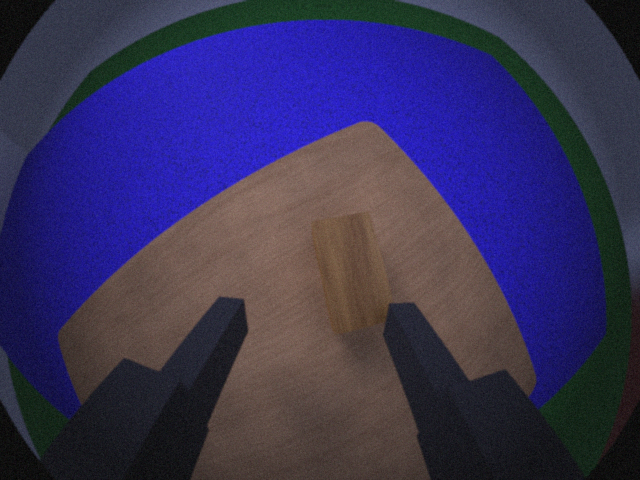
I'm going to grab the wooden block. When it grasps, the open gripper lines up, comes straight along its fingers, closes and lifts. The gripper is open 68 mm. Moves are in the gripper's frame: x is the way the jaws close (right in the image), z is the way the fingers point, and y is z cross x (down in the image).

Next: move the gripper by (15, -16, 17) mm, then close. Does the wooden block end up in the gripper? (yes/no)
yes

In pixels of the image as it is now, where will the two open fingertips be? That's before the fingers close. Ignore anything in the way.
(281, 273) and (407, 275)

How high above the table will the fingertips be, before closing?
22 mm
